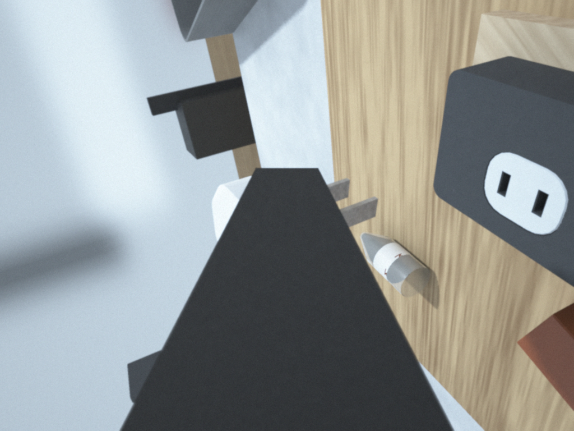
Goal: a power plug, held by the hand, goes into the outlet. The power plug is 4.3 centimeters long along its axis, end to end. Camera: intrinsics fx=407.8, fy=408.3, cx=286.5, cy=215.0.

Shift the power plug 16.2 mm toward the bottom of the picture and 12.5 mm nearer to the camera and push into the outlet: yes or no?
No. Swing the power plug's rear end 8° further from the camera, pivoting on its tip. Then make that move, and slide it straight in.
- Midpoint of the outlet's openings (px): x=521, y=193
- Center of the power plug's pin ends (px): x=361, y=196
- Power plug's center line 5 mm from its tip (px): x=348, y=201
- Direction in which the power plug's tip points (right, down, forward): [0.85, -0.30, 0.44]
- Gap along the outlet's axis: 43.6 mm
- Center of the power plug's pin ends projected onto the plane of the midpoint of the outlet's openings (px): x=471, y=157
